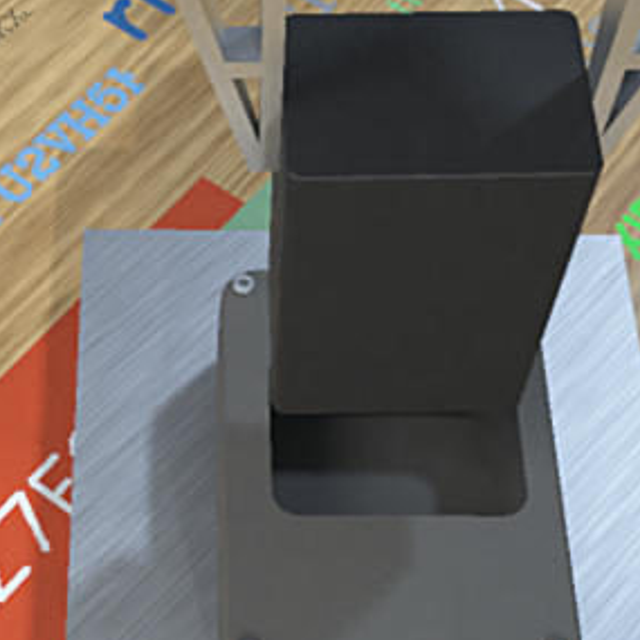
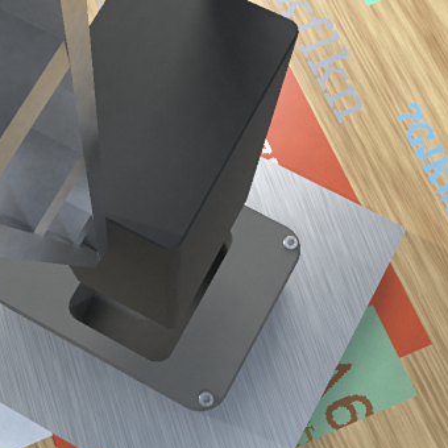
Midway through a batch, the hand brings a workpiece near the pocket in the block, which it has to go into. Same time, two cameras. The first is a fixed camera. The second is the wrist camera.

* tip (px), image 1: (391, 338)
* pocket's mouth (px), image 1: (395, 432)
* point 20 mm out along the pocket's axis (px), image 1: (408, 386)
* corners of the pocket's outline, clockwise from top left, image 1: (267, 352), (510, 354), (530, 516), (272, 515)
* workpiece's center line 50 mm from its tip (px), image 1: (419, 184)
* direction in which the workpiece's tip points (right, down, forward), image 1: [0.00, 0.48, 0.88]
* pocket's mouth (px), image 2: (151, 272)
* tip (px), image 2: (162, 235)
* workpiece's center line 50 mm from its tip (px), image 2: (158, 156)
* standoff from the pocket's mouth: 33.2 mm
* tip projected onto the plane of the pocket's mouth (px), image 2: (165, 263)
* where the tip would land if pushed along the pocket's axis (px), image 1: (371, 419)
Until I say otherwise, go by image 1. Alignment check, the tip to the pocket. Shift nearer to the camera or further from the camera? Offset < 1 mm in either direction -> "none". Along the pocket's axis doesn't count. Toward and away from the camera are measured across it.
nearer
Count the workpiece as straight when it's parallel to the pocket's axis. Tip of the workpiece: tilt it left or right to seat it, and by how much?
Left by 2°
